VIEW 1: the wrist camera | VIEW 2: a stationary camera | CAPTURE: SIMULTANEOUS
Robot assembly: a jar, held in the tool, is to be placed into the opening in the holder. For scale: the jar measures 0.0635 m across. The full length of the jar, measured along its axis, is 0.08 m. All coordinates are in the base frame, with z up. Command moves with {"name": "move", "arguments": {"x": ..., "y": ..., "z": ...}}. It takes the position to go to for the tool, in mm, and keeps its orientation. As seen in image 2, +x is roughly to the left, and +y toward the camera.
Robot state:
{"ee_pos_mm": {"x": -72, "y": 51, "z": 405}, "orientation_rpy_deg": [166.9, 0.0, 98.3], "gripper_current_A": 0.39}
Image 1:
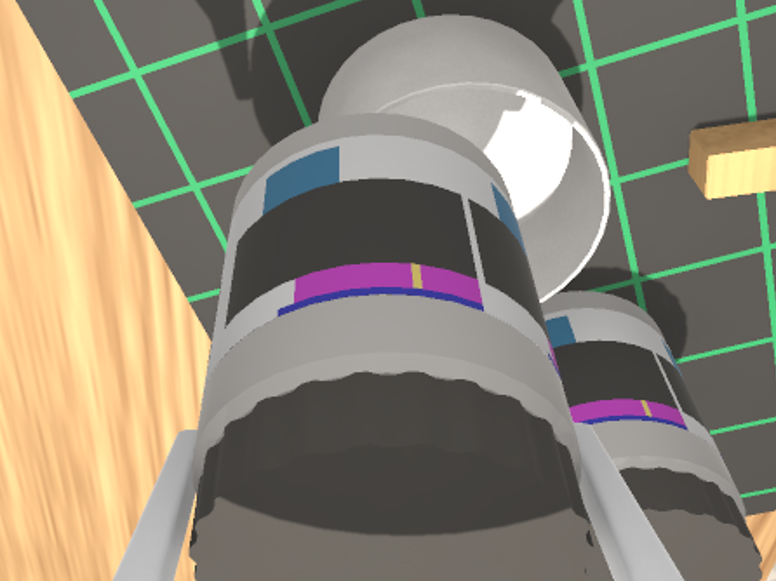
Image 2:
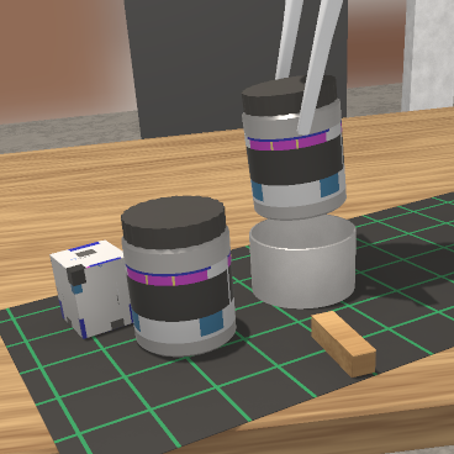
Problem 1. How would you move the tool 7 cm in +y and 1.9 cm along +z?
{"name": "move", "arguments": {"x": -72, "y": 121, "z": 424}}
